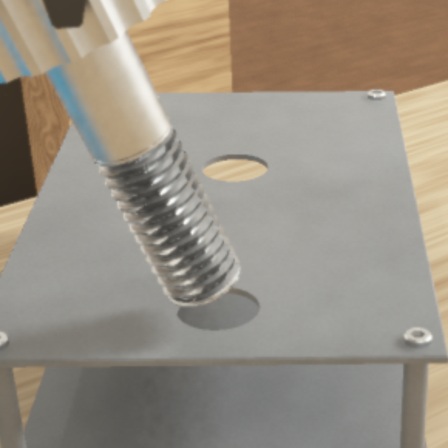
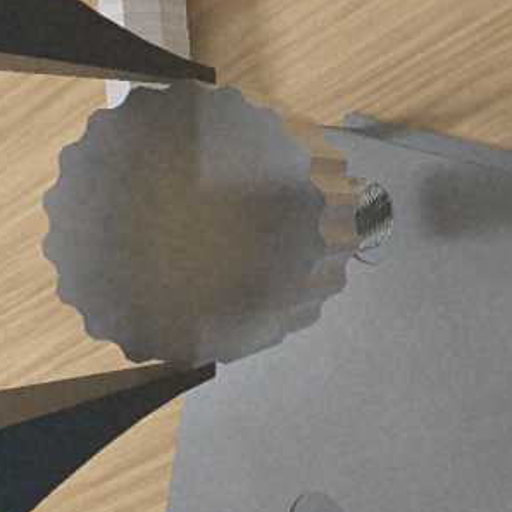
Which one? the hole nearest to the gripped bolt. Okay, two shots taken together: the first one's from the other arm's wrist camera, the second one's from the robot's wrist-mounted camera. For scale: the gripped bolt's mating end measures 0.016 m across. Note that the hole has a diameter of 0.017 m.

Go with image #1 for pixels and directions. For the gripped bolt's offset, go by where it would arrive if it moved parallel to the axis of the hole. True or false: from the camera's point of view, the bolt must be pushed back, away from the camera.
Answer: True

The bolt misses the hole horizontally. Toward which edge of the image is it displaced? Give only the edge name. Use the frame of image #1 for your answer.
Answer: left

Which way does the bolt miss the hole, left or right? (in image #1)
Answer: left

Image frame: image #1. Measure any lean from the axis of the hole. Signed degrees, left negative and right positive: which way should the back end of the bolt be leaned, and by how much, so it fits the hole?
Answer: +20°

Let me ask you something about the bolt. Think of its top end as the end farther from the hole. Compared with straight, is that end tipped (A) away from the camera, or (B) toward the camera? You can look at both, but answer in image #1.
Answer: B

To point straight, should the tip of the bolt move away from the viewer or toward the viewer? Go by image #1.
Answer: toward
